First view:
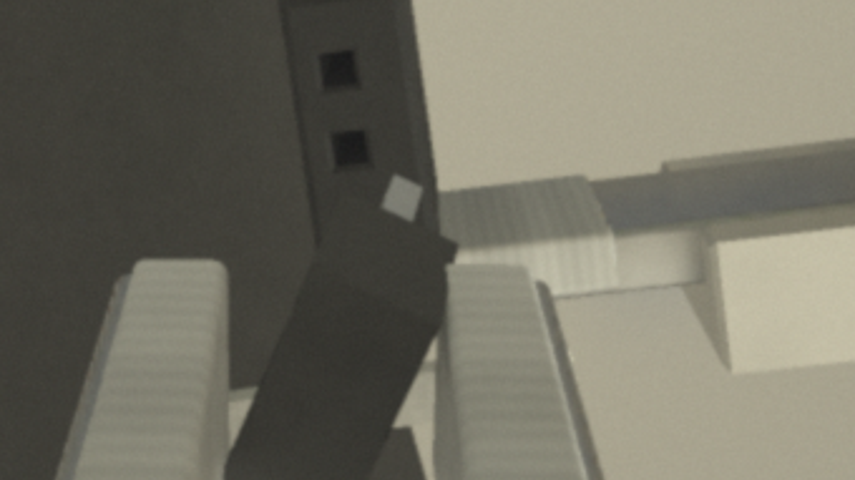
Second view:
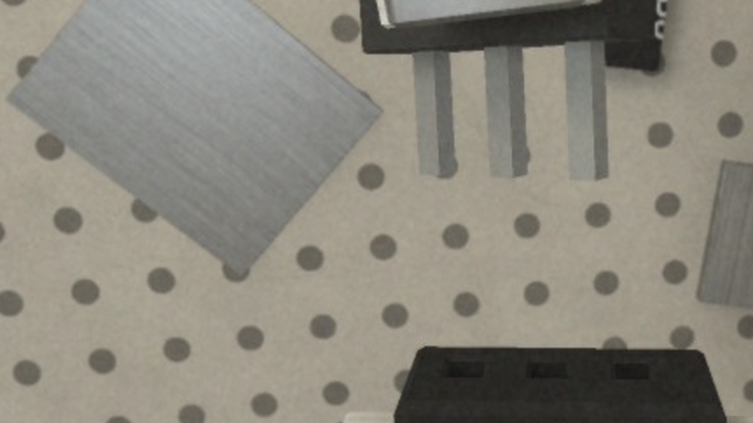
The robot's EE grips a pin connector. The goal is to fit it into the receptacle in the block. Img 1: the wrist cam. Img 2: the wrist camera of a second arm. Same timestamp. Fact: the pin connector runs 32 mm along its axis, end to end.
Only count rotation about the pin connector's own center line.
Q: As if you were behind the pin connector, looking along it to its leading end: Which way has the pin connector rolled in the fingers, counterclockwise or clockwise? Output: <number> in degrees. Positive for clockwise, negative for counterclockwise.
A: 21

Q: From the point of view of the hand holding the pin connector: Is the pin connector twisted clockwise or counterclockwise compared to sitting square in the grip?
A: clockwise
